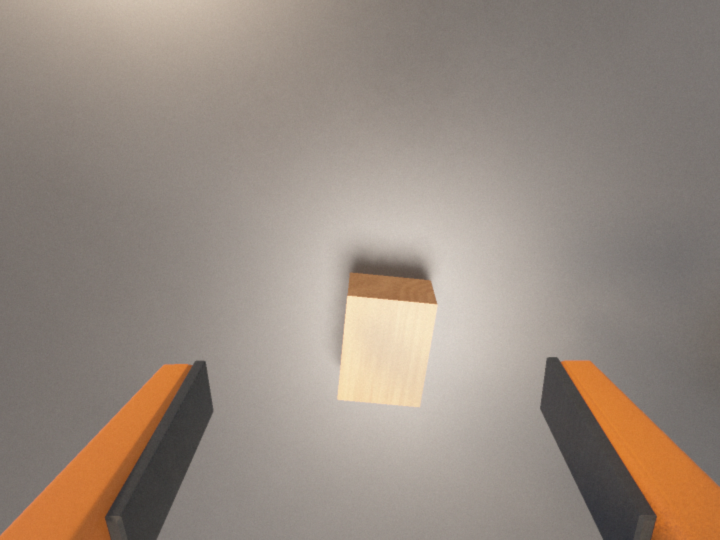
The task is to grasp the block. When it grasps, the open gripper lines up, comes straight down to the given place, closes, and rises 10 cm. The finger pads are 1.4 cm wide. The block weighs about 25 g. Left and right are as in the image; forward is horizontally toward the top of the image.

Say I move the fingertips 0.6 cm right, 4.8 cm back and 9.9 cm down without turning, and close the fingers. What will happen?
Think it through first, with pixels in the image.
Open fingertips: (302, 345) and (471, 343)
Their height above the table: 1.2 cm
Way in: clear.
The fingers overlap it by 1.2 cm from their tips.
Width at the pads: 3.6 cm
Once gripped, the pads press on it about 5° from head-on.
Weight: about 25 g
Center of mass: (384, 339), 0.3 cm horizontally from the middle of where it's gripped
The pads can hold that.
Answer: It's held firmly, and lifts cleanly.
